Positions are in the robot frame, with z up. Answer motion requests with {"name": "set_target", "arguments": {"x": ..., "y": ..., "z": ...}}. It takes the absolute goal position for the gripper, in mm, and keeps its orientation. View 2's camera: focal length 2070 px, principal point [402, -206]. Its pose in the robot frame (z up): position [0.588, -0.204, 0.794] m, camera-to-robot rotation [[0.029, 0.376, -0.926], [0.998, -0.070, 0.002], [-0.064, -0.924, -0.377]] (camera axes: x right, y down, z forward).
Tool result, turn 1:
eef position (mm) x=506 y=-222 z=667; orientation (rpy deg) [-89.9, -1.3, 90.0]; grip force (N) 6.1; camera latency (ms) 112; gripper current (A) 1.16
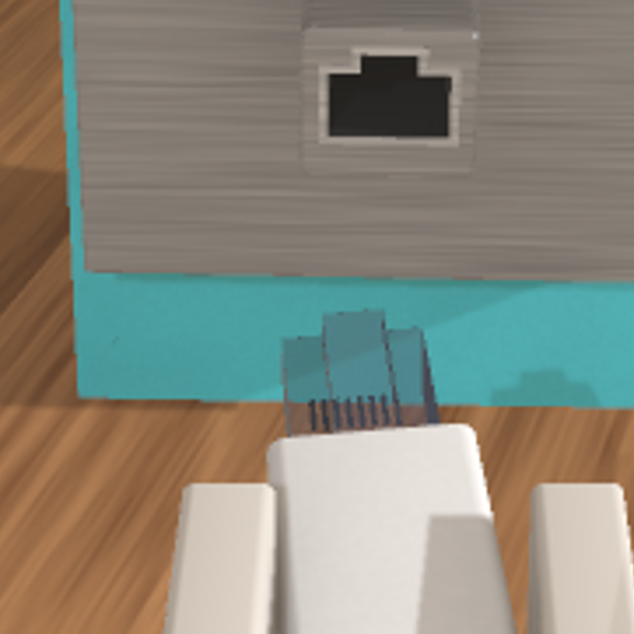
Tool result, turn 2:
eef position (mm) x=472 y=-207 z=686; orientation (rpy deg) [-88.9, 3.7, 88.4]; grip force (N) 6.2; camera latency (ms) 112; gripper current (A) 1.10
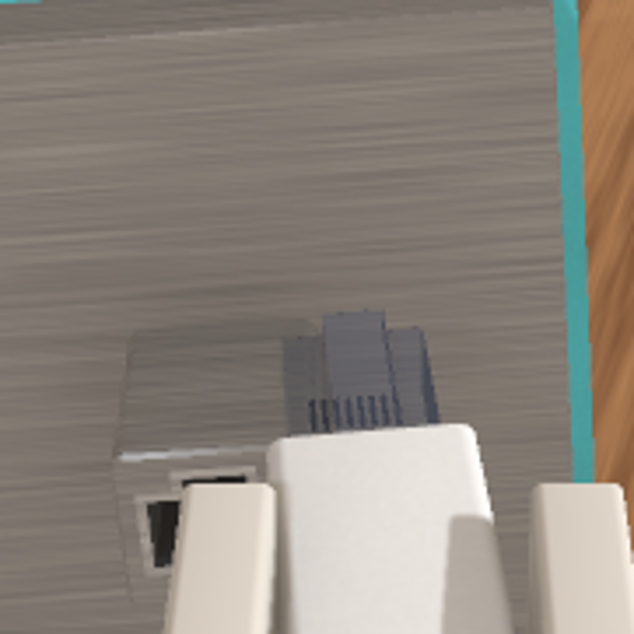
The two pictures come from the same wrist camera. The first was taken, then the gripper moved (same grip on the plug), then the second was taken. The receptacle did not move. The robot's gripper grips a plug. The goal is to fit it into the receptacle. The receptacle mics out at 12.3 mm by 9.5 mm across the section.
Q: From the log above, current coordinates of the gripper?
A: x=472 y=-207 z=686
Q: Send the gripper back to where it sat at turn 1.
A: {"name": "set_target", "arguments": {"x": 506, "y": -222, "z": 667}}
